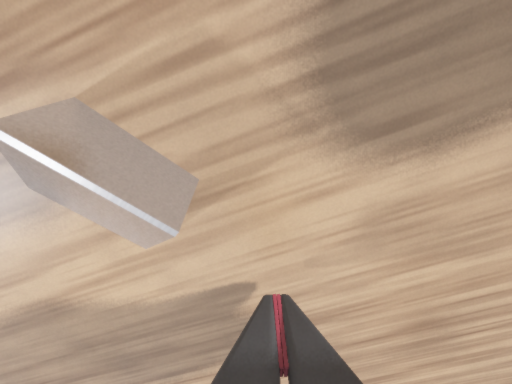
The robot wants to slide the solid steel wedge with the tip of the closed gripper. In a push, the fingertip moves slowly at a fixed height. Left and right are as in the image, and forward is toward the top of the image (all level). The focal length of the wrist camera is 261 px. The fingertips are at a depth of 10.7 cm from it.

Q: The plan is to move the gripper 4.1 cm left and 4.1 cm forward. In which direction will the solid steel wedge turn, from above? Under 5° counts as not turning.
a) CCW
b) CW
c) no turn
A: c

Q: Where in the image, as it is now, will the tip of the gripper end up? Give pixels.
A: [156, 216]
